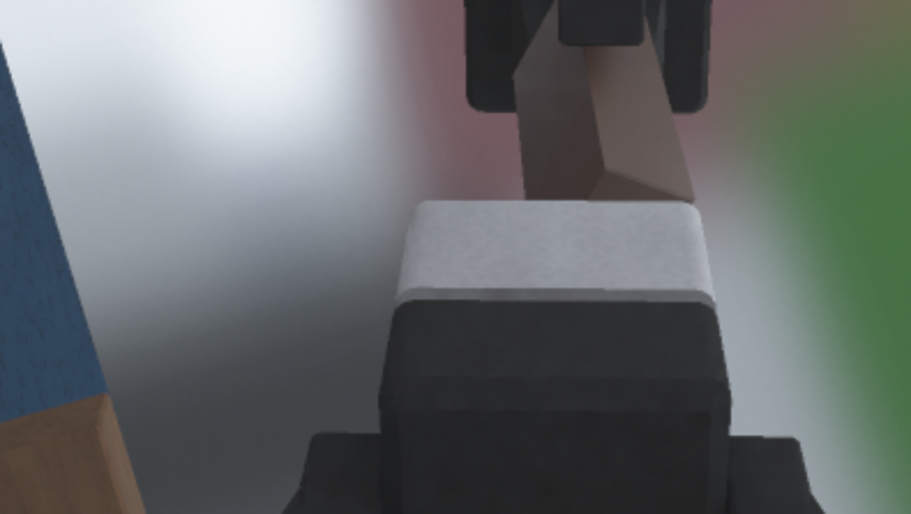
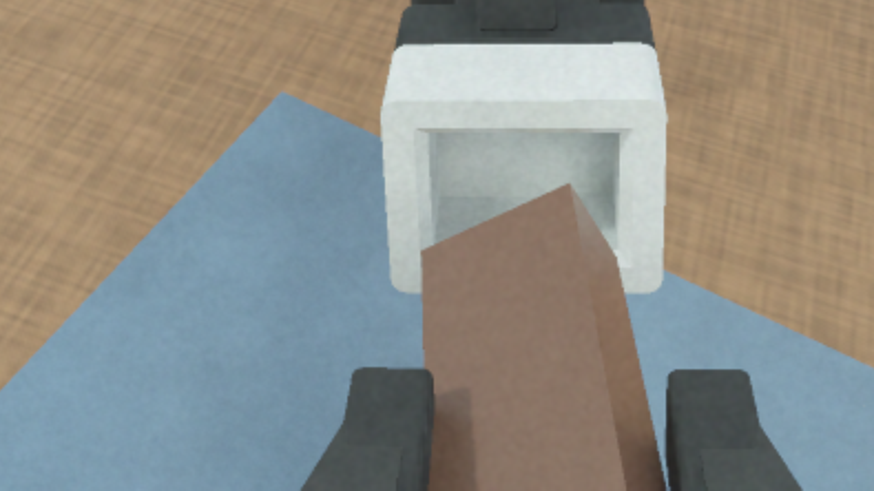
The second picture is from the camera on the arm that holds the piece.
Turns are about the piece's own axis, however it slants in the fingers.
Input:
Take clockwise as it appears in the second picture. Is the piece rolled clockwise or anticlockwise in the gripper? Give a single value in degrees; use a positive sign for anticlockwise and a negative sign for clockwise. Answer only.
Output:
26
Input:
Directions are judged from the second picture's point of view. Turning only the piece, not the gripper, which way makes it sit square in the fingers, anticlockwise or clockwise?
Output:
Clockwise
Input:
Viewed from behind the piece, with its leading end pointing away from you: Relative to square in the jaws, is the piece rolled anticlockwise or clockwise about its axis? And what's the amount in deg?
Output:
Anticlockwise, 26 degrees
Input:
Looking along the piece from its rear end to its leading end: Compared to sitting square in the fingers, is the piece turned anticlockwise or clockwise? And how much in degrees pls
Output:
Anticlockwise, 26 degrees
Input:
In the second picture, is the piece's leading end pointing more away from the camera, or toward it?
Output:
Away
